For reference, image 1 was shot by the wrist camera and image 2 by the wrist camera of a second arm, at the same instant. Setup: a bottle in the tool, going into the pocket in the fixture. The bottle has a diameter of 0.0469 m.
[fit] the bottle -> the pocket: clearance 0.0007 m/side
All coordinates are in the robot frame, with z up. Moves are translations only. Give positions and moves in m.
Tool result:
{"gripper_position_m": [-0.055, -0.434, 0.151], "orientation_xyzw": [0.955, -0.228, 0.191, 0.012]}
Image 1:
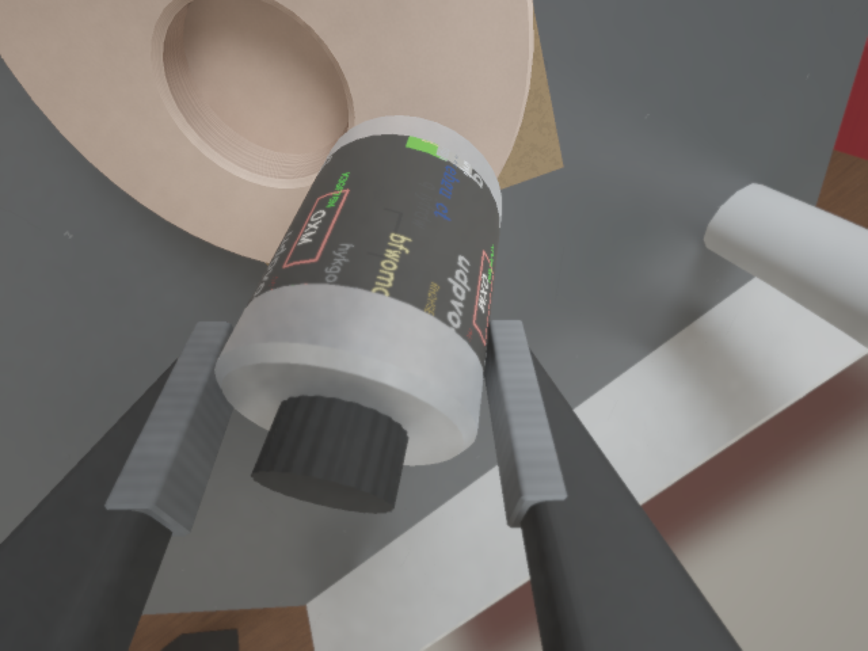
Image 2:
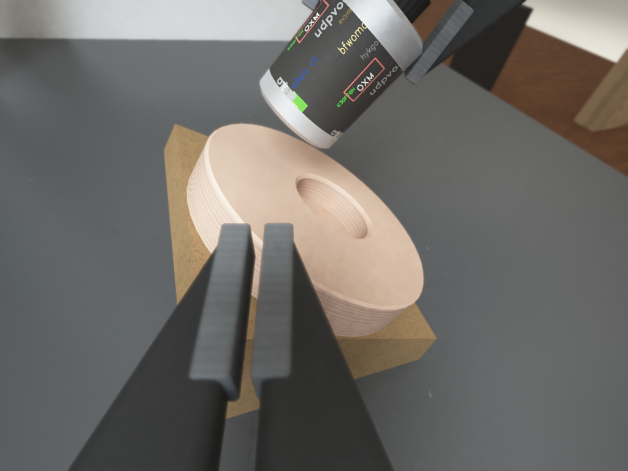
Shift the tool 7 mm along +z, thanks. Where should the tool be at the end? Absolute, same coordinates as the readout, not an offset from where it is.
[-0.055, -0.434, 0.158]
